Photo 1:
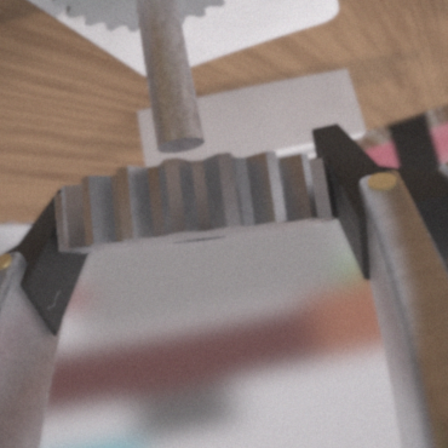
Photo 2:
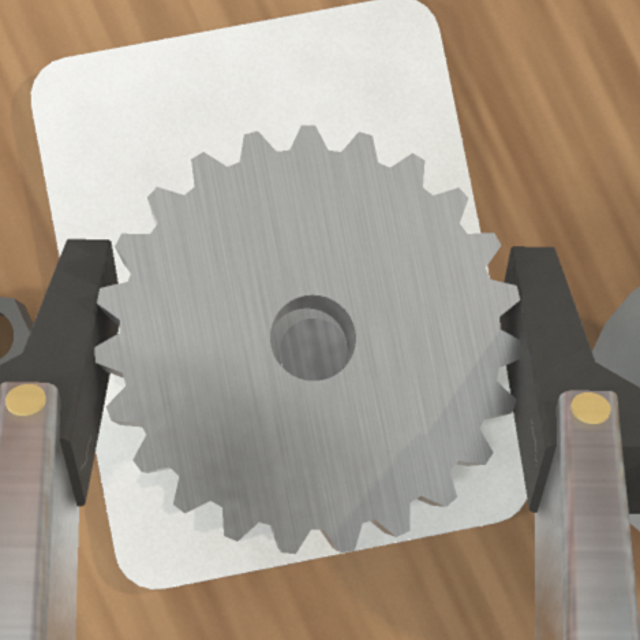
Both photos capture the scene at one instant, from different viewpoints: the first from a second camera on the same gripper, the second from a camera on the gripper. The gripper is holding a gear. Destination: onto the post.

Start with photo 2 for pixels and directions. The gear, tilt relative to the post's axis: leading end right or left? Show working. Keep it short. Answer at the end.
Leading end at (307, 348)
10 mm back along its center line: (312, 338)
If it were straight, that would be at (307, 338)
The difference has a component of 5.6 px right
At about 7.65 px/mm, that's 5.6 / 7.65 = 0.7 mm
Its tail end leans asin(0.7 / 10) = 4° that way, so its leading end points left
Answer: Left
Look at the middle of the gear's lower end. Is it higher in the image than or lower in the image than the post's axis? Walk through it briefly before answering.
Leading end at (307, 348), post at (313, 352)
Gap along the axis ≈ 9.8 mm
Pushed straight on, it lands at (307, 356)
Its miss has a component of 4.3 px down in the image
Scale that way ≈ 6.67 px/mm
Offset = 4.3 / 6.67 = 0.6 mm
Answer: Lower
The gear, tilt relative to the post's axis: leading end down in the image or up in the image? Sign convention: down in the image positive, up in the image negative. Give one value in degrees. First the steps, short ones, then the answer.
Leading end at (307, 348)
10 mm back along its center line: (312, 338)
If it were straight, that would be at (307, 338)
The difference has a component of 0.5 px up in the image
At about 7.63 px/mm, that's 0.5 / 7.63 = 0.1 mm
Its tail end leans asin(0.1 / 10) = 1° that way, so its leading end points down in the image
Answer: 1
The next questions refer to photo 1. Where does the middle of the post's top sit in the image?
(181, 145)
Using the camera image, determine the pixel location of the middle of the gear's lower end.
(192, 188)
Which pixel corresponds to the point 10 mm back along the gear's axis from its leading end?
(198, 237)
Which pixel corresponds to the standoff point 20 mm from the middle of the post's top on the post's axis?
(198, 238)
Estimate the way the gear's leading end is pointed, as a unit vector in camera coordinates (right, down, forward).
[-0.13, -0.97, 0.20]
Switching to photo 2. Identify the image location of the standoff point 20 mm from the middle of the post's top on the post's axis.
(314, 333)
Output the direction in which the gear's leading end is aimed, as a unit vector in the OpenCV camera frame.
[-0.09, 0.05, 0.99]
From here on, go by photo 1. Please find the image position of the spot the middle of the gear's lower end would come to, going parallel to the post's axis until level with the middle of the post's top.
(184, 143)
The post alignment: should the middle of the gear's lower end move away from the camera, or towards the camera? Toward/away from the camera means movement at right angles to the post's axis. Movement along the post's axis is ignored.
Away
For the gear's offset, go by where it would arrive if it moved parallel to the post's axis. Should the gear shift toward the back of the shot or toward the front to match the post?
Toward the back
